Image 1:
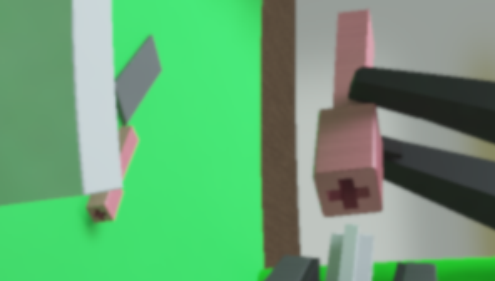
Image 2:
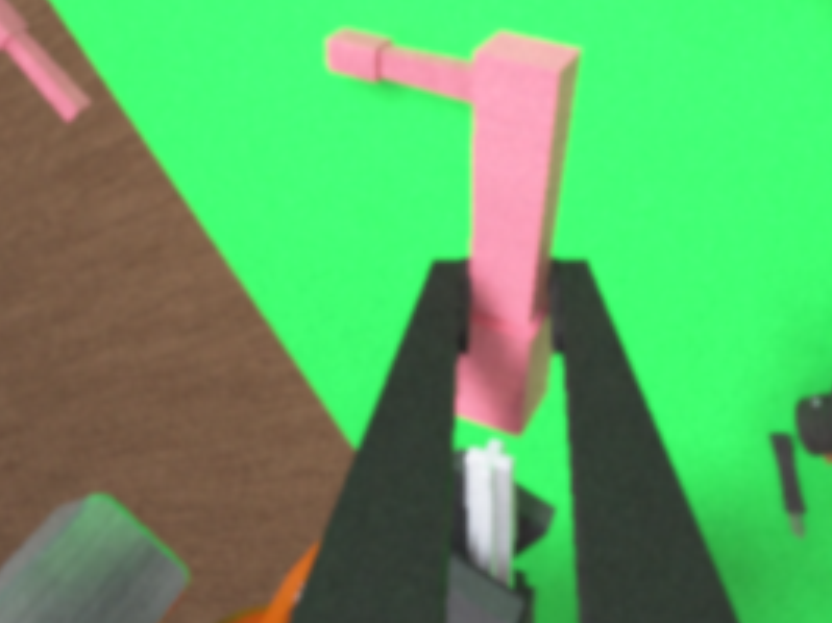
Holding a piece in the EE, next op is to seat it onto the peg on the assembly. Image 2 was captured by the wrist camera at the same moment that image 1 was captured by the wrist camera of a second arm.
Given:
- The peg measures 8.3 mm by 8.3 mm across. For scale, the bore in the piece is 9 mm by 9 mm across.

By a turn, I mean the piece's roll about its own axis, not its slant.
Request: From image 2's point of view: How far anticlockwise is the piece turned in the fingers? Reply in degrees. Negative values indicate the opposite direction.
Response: -24

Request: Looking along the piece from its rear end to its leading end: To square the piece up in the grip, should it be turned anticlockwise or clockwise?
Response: Anticlockwise

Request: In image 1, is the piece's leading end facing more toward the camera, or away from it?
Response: Toward
